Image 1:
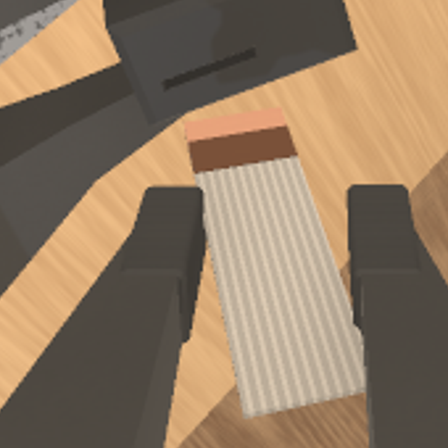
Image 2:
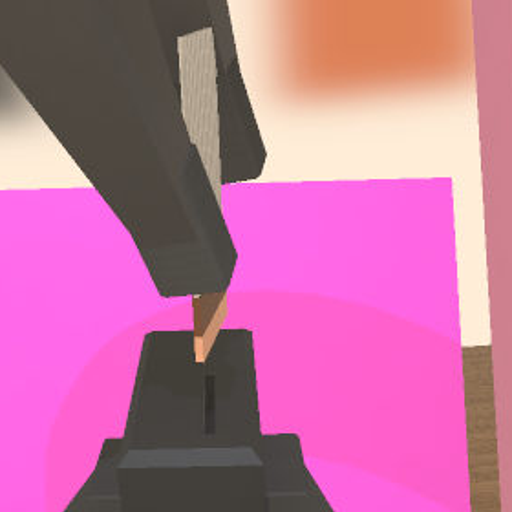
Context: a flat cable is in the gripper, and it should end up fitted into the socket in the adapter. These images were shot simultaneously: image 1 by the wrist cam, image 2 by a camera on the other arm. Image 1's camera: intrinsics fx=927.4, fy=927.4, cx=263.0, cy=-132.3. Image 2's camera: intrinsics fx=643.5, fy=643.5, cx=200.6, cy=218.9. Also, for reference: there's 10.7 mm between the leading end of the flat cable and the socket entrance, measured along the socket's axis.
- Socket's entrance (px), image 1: (210, 69)
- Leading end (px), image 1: (232, 117)
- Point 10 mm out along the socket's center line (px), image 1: (221, 112)
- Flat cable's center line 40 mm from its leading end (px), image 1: (303, 369)
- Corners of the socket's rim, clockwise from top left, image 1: (162, 82), (253, 48), (256, 57), (166, 90)
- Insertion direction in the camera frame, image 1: [-0.21, -0.41, 0.89]
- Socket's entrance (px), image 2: (208, 401)
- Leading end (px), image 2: (212, 336)
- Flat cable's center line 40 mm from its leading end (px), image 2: (199, 61)
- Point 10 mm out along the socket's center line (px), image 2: (205, 344)
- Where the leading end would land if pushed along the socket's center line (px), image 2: (215, 395)
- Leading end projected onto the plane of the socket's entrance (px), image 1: (220, 72)
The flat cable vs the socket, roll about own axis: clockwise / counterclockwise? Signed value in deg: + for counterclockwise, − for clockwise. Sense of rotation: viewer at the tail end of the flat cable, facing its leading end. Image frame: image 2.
-14
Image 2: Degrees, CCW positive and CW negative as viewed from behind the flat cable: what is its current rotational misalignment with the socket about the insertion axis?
-14°
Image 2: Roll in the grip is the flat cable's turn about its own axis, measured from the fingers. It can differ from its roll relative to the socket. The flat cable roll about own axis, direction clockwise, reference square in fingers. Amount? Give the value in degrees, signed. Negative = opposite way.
2
